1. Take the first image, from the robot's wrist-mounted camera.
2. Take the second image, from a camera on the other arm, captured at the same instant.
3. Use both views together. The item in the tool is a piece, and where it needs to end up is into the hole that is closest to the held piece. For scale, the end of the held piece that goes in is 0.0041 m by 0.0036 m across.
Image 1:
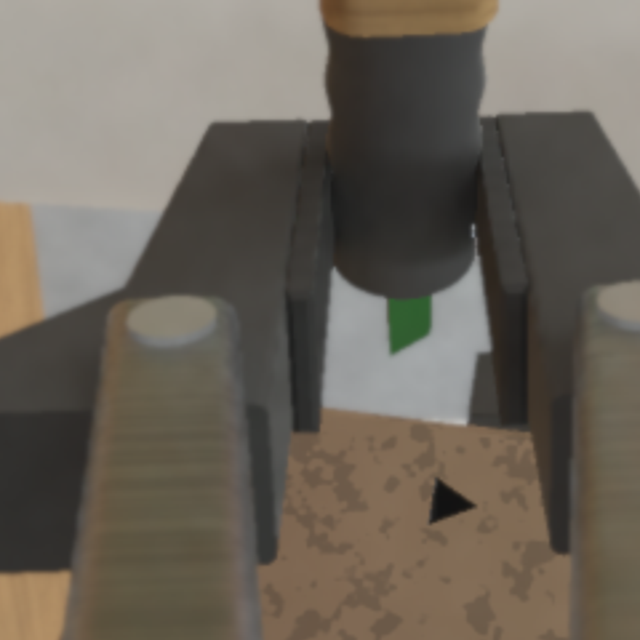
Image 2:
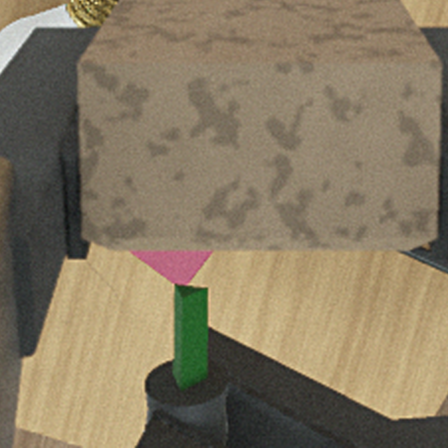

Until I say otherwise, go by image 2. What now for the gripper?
Roll the piece 13 degrees clockwise, as seen from its tail end. Shift the piece 3.3 mm right and 4.4 mm closer to the camera. Then guide it straight in.
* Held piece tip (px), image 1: (402, 336)
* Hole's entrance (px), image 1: (447, 502)
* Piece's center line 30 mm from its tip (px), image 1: (405, 72)
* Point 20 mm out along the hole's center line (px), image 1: (447, 374)
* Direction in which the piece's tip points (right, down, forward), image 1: [-0.02, 0.74, 0.68]
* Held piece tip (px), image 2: (188, 289)
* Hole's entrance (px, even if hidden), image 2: (216, 136)
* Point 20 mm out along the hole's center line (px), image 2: (218, 312)
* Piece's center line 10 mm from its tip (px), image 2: (187, 372)
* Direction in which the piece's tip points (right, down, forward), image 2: [0.02, -0.99, -0.15]
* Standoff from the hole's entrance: 19.4 mm
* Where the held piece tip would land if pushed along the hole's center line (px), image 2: (186, 124)
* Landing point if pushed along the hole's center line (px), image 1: (406, 461)
